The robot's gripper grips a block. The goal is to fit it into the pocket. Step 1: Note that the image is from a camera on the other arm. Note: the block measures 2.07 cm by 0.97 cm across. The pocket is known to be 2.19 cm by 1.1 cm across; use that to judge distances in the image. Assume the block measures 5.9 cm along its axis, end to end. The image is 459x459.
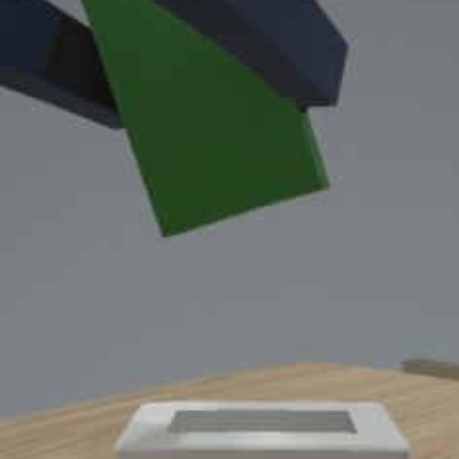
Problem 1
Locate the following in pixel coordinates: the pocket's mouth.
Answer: (261, 420)

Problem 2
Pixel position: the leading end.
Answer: (248, 211)

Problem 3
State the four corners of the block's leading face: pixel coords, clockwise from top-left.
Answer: (162, 238), (322, 188), (330, 188), (185, 232)

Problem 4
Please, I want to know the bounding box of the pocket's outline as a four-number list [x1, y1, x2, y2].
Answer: [165, 410, 358, 433]

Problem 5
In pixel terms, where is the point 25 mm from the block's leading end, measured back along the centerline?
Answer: (190, 37)

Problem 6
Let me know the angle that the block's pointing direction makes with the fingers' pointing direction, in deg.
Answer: 64°

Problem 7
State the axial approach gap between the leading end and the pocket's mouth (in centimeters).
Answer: 2.55 cm

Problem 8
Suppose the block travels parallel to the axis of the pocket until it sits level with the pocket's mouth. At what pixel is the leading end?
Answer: (246, 399)

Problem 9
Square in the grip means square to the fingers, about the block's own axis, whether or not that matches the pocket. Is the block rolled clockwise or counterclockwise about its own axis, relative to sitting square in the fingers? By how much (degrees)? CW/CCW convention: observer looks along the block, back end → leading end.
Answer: Counterclockwise, 22°

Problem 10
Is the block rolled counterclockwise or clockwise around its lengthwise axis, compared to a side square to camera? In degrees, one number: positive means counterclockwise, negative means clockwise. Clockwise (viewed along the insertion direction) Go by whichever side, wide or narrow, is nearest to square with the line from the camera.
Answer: -12

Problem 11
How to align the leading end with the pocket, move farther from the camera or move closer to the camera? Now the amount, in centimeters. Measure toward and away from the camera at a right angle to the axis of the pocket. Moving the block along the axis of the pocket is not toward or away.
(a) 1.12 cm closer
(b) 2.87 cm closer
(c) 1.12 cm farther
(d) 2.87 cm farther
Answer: a

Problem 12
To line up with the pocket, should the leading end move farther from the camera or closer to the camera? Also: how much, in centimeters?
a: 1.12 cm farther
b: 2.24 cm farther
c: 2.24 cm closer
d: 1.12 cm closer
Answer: d

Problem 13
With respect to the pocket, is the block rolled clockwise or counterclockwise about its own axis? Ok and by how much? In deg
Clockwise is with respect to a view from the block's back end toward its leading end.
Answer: Clockwise, 11°

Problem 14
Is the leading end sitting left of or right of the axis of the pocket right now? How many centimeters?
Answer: Left, 0.20 cm

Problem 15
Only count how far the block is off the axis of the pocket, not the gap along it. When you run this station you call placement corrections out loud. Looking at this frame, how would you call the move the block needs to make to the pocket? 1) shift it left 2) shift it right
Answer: 2
